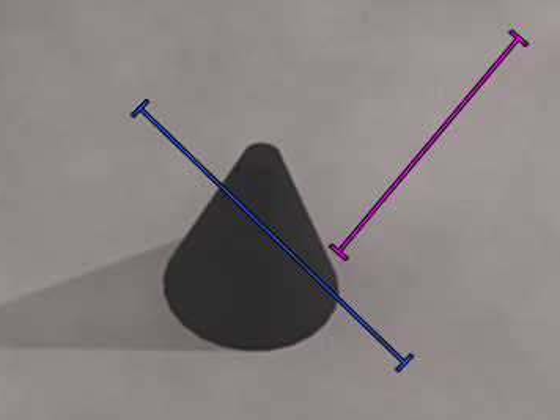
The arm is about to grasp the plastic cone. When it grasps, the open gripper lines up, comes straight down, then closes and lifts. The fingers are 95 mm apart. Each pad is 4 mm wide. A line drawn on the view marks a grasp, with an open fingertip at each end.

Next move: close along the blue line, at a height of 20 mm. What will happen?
It's held firmly, and lifts cleanly.
